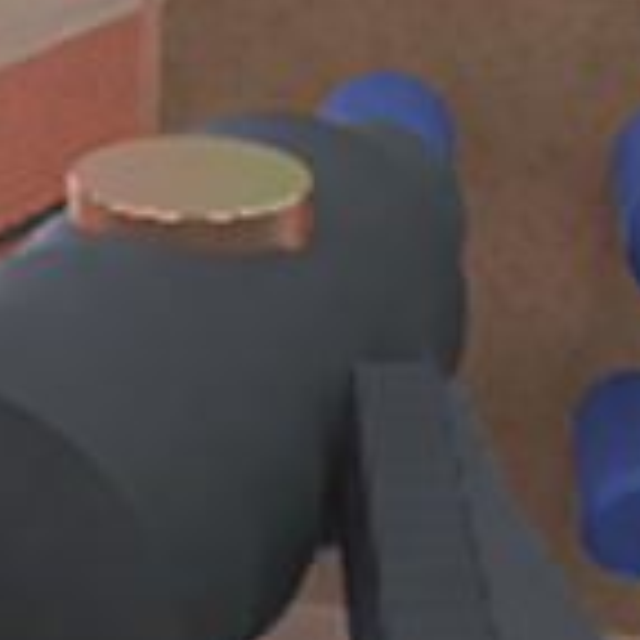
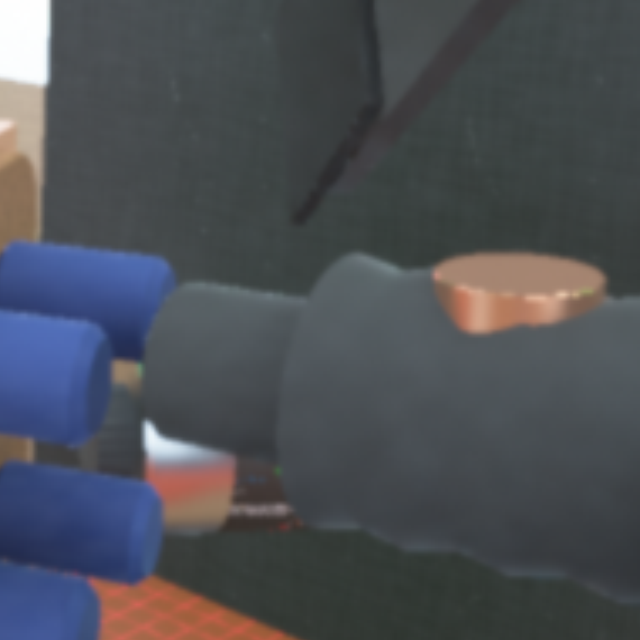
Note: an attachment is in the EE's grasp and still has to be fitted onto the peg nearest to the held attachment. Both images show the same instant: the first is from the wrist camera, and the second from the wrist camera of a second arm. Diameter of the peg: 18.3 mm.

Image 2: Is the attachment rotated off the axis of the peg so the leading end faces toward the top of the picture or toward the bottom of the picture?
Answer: Up
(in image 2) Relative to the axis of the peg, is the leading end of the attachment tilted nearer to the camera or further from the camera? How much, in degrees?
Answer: 16 degrees further
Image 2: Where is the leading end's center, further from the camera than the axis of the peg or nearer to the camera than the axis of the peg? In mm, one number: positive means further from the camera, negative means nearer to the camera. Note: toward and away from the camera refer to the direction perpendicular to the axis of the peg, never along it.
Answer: -2
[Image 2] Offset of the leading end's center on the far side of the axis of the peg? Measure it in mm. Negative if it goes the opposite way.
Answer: -2
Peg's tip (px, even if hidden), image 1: (372, 217)
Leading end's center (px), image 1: (368, 214)
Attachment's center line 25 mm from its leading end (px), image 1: (283, 294)
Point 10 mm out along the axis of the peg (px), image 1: (366, 253)
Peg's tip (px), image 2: (99, 386)
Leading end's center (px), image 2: (181, 361)
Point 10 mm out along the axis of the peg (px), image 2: (166, 397)
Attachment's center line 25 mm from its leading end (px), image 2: (345, 392)
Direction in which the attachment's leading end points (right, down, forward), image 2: [-0.78, -0.12, 0.61]
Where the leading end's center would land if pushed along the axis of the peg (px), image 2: (101, 350)
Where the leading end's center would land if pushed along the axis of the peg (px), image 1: (375, 173)
